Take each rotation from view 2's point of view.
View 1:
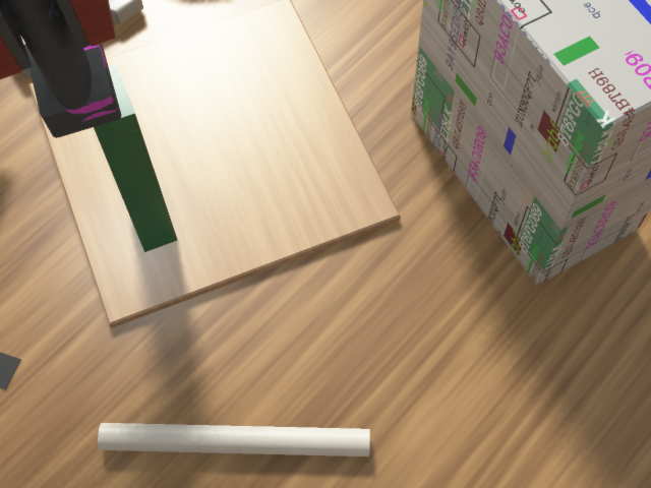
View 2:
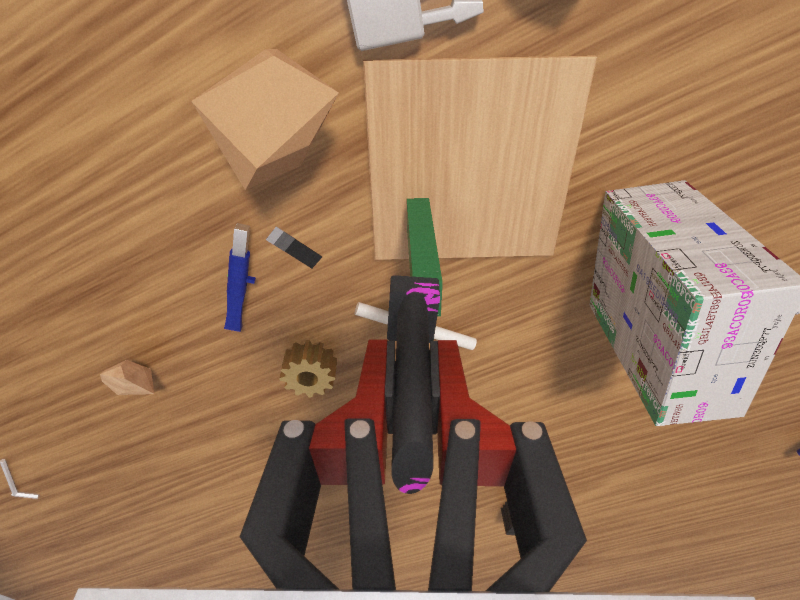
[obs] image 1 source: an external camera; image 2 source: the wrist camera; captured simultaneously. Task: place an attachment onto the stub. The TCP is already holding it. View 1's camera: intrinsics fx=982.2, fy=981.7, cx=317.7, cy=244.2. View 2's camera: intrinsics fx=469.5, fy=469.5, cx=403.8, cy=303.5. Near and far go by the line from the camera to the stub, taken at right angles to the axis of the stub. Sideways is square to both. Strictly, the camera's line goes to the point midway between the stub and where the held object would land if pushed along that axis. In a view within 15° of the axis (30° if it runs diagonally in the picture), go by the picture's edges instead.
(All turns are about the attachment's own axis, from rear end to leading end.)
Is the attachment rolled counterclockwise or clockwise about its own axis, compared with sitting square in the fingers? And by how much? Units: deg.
clockwise, 5°
